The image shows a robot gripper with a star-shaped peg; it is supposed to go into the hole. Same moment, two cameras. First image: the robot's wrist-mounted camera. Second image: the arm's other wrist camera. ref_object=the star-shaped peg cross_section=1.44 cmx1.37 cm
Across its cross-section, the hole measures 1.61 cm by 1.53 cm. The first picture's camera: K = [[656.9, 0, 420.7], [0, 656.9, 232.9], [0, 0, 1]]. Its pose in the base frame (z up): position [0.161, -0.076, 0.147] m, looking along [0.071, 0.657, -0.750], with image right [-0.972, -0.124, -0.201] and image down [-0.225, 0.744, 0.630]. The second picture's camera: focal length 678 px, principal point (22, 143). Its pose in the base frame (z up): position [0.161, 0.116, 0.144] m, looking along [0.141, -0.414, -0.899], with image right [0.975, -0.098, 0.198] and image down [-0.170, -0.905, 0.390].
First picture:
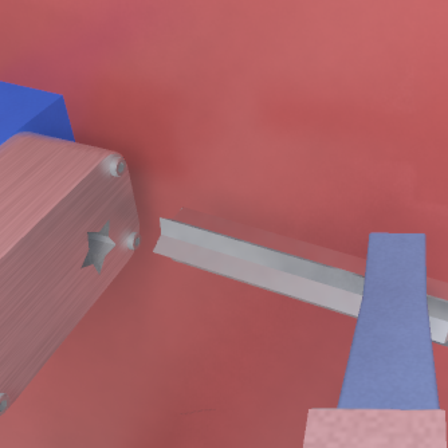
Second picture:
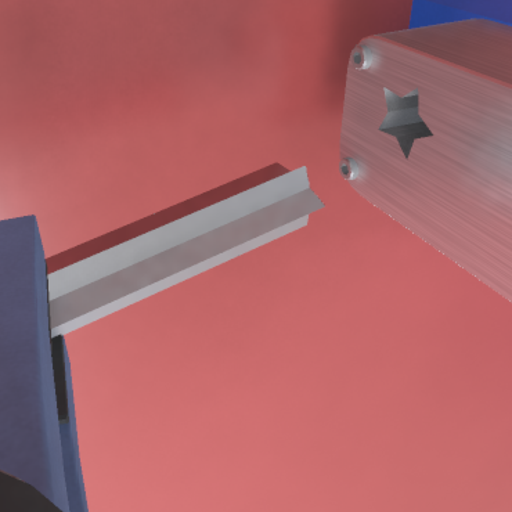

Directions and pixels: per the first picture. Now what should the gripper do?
Swing the star-shaped peg's rear end 3.2° toward the top of the picture and 11.5° away from the viewer, pivoting on its tip. Shift the star-shaped peg 0.0081 m toward the bottom of the picture and 0.0089 m away from the viewer. Then push it straight in.
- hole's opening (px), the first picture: (99, 247)
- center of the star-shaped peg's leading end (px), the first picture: (170, 233)
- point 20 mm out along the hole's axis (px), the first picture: (168, 264)
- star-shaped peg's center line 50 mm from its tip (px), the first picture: (344, 286)
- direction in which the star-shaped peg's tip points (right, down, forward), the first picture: [-0.93, -0.25, 0.27]
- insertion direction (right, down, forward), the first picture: [-0.97, -0.22, 0.07]
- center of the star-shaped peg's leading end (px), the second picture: (299, 190)
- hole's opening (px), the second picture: (403, 120)
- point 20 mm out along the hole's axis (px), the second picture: (314, 136)
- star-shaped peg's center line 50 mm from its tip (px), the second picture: (87, 282)
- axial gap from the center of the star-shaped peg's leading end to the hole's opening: 0.0223 m
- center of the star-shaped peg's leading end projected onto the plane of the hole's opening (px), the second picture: (395, 171)
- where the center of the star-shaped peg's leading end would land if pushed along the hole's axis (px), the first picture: (89, 214)
